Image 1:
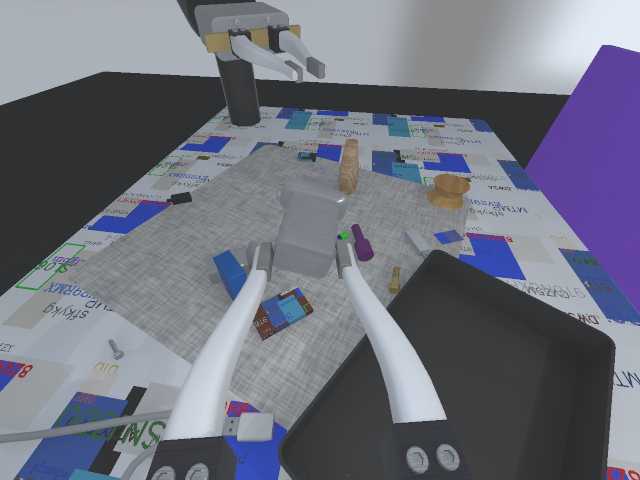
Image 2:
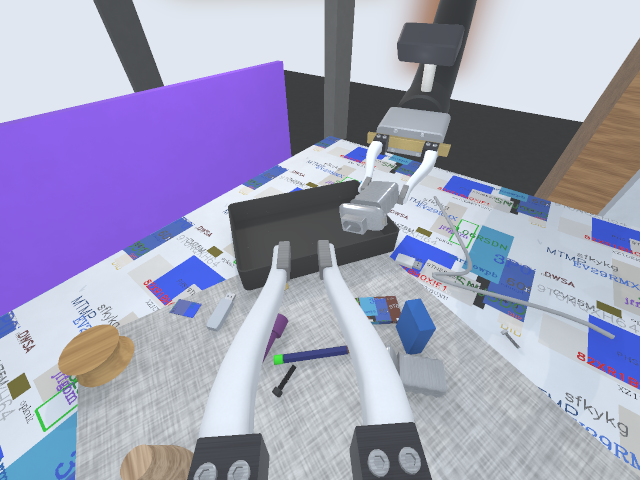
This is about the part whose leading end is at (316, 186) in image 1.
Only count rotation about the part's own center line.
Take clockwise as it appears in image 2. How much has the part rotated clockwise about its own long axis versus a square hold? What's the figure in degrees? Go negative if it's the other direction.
-14

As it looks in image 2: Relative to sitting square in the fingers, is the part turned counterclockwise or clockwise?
counterclockwise

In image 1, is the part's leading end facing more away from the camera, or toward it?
away

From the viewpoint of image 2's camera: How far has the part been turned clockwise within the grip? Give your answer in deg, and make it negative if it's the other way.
-14
